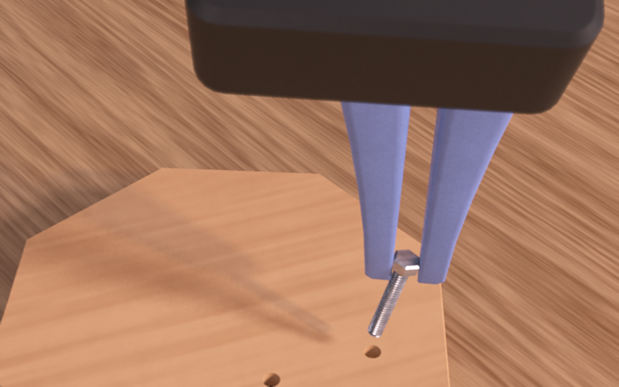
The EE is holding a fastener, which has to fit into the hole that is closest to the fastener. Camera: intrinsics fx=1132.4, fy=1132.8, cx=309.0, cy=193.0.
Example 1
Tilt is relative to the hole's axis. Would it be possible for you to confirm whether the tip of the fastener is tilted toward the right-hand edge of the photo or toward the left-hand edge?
It is tilted toward the left-hand edge.

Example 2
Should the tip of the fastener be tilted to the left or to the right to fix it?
The tip should be tilted to the right.

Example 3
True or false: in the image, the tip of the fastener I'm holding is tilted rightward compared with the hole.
False
